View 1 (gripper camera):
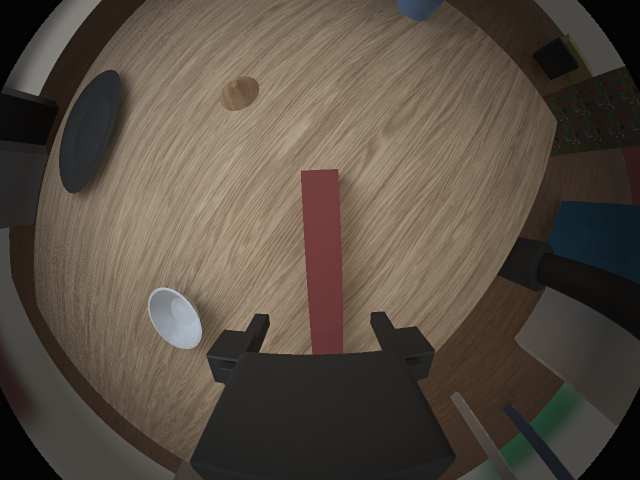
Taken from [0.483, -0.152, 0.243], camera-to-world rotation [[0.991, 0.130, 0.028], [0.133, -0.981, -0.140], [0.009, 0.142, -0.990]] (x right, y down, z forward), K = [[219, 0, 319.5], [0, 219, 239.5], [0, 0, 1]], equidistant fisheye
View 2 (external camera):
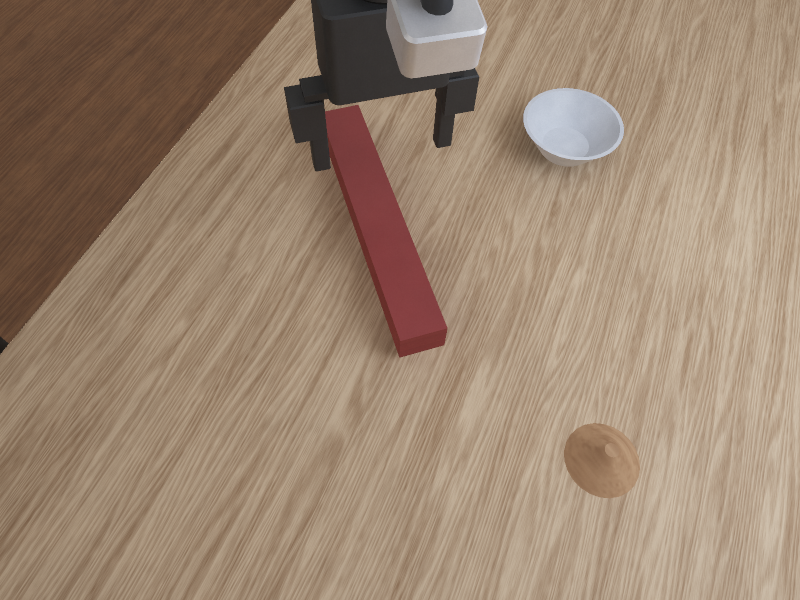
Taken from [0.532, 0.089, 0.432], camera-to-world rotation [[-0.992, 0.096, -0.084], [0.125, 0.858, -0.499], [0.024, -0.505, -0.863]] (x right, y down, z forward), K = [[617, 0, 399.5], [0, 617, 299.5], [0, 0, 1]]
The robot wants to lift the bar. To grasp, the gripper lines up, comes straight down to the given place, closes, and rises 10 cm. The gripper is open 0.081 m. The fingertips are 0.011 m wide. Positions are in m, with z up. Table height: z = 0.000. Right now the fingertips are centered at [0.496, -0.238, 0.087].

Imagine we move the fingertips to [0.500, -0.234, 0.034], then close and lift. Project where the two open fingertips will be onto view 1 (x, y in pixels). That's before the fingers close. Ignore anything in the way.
[284, 292] and [363, 290]

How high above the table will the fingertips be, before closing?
0.034 m

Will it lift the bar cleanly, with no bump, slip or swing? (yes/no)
no
